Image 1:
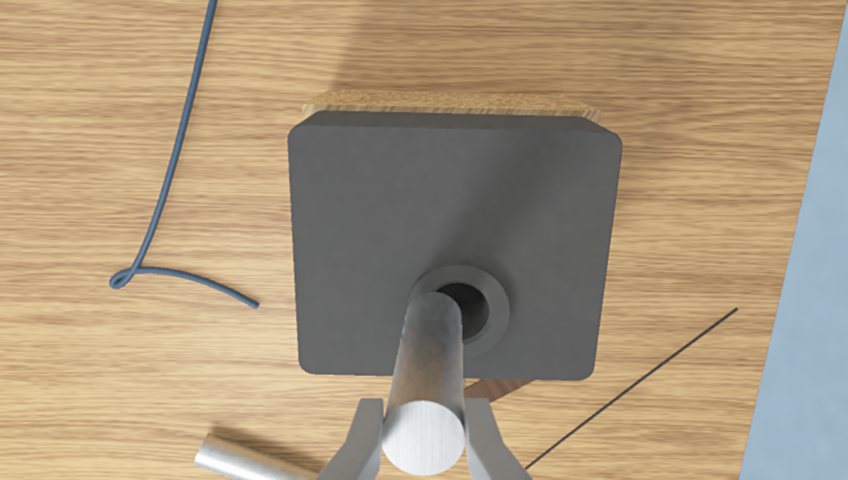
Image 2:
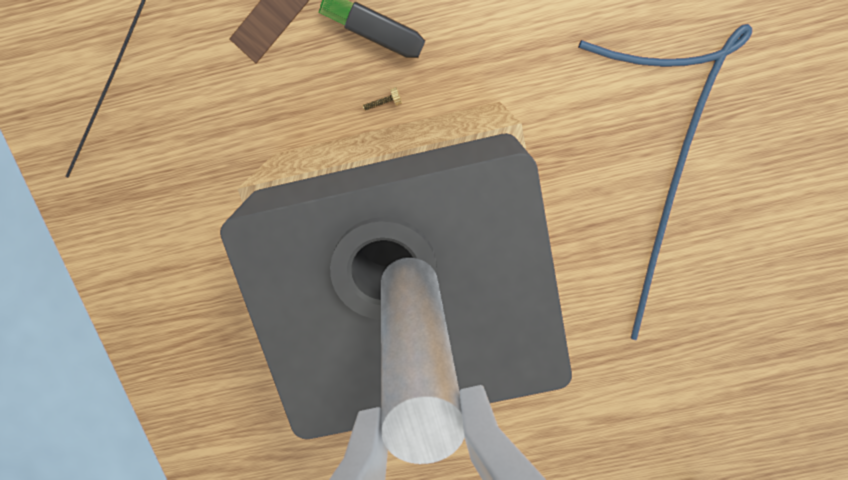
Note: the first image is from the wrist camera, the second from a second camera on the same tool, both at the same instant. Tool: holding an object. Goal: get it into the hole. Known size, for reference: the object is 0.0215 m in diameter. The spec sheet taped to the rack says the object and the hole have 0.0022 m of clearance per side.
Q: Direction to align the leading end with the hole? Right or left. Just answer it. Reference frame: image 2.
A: left

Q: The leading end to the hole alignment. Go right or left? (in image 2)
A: left

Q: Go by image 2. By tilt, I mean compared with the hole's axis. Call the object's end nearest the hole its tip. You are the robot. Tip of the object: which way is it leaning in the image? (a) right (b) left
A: b

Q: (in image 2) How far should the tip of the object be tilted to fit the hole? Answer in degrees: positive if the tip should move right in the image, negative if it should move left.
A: +3.5°

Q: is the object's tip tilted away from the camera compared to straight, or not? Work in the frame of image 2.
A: no

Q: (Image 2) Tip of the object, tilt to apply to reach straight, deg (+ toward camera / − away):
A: -2.9°

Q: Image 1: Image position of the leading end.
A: [433, 318]

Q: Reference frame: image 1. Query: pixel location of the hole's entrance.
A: [457, 313]

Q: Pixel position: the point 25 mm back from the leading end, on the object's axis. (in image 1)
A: [431, 345]

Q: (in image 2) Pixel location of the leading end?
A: [409, 283]

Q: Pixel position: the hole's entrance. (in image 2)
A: [383, 272]

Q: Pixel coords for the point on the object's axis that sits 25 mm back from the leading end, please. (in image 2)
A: [412, 317]

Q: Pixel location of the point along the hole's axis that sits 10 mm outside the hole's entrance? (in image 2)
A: [382, 282]

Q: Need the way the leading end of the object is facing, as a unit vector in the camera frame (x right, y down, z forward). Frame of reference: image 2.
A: [-0.07, -0.40, 0.92]

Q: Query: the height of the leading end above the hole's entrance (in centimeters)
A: 1.01

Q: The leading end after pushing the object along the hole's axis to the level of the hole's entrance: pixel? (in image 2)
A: [409, 273]

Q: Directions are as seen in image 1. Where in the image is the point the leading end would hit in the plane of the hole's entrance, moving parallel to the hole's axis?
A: [433, 307]

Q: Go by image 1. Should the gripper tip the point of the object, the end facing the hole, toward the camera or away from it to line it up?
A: Toward the camera
